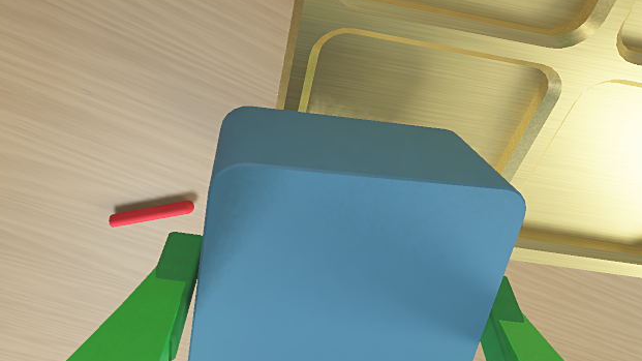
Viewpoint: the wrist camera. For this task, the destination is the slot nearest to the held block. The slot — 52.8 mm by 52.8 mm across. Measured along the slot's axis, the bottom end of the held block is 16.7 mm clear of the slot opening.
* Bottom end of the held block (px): (329, 225)
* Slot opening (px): (409, 150)
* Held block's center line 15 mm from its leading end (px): (342, 274)
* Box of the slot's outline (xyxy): [284, 32, 562, 236]
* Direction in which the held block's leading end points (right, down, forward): [-0.15, -0.31, 0.94]
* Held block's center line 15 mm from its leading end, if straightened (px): (330, 289)
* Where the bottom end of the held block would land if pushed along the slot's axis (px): (328, 172)
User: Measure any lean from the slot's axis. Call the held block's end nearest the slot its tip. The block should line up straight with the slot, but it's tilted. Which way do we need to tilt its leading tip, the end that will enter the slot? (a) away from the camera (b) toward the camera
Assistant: b
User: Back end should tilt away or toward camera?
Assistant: away
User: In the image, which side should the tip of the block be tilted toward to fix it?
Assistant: Right
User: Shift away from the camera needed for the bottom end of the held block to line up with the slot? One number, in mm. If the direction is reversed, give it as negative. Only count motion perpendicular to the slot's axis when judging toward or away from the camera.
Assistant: -4.2
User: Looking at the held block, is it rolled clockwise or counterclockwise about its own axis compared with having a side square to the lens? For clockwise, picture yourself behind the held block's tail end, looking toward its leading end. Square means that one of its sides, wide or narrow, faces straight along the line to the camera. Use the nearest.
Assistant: Clockwise
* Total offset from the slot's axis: 20.9 mm
